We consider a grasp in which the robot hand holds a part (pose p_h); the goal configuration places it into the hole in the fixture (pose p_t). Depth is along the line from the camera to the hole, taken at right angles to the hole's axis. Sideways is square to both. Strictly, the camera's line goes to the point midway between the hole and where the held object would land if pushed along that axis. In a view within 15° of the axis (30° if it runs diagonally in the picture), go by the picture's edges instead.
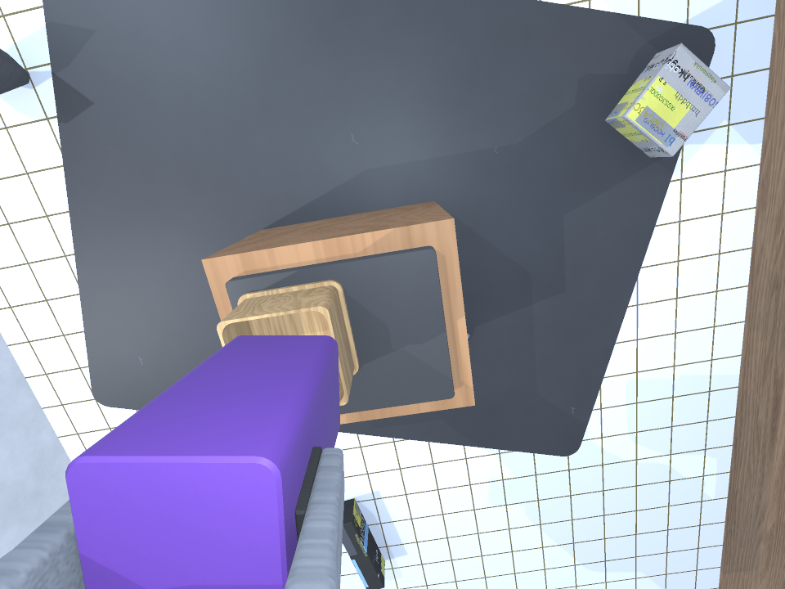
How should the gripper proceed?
Swing the part's back end 4° right and 6° away from the camera, pivoting on its leading end. Roll it 9° counterclockwise, as seen from its back end. Shift the part 4 mm left and 1 mm towards the camera. Then guide it straight in.

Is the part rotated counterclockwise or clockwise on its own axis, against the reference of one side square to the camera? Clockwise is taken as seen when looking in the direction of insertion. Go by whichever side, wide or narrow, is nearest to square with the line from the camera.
counterclockwise

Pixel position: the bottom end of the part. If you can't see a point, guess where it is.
(287, 384)

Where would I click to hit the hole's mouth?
(284, 365)

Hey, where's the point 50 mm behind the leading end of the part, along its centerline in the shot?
(236, 465)

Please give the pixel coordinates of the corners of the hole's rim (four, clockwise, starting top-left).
(218, 325), (324, 308), (346, 402), (248, 416)

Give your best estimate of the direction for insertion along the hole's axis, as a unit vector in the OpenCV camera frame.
[0.00, -0.31, 0.95]

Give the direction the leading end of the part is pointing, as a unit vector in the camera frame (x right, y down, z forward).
[0.00, -0.19, 0.98]

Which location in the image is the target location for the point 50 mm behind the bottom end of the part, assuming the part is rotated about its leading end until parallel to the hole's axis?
(239, 486)

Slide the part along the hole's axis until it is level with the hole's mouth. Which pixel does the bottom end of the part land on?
(293, 372)
